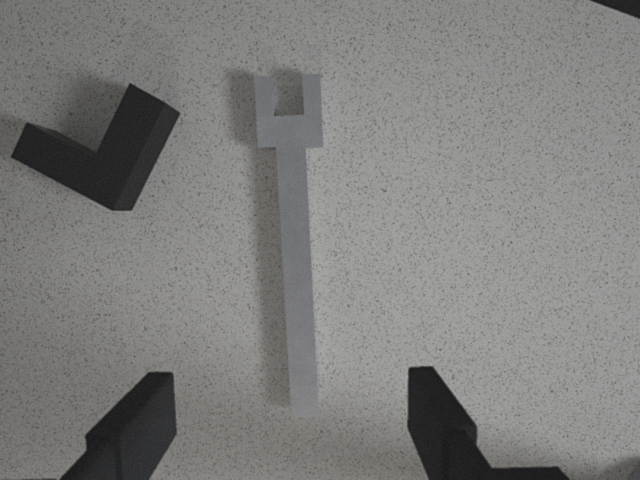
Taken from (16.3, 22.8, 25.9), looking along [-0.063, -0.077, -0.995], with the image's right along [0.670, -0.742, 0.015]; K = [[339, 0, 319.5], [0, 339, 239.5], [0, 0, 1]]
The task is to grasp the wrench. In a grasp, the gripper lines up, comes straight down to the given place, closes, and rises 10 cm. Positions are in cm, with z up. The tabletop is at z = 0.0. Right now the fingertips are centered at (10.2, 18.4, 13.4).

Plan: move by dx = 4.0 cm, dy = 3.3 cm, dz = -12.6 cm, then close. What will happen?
It's held firmly, and lifts cleanly.
